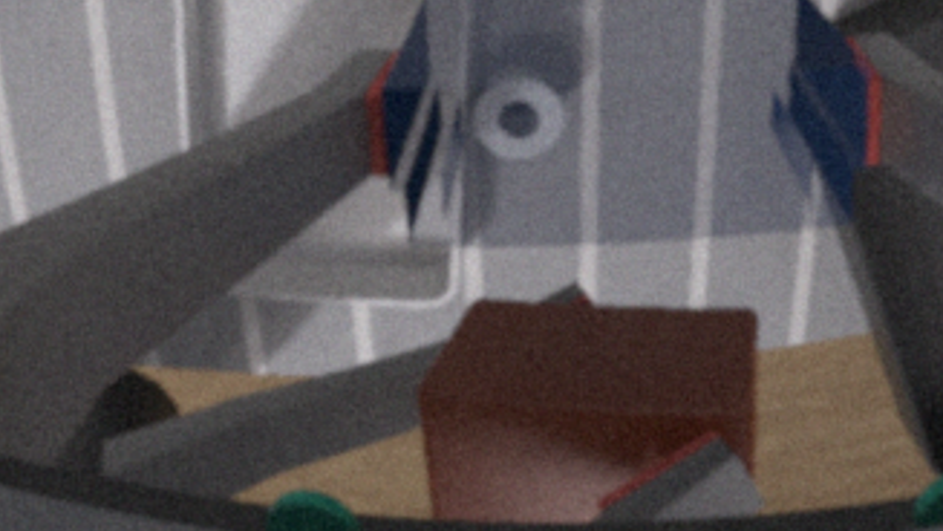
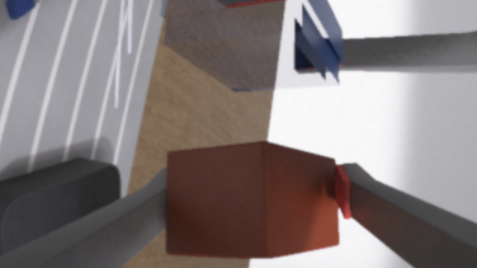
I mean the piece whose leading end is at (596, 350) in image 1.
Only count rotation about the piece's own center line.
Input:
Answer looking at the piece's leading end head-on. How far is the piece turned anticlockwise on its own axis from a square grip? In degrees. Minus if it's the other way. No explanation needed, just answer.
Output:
-30
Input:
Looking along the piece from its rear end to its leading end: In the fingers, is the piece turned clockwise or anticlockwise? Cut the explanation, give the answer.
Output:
anticlockwise
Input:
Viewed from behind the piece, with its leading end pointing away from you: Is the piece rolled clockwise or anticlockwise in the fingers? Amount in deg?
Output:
30 degrees anticlockwise
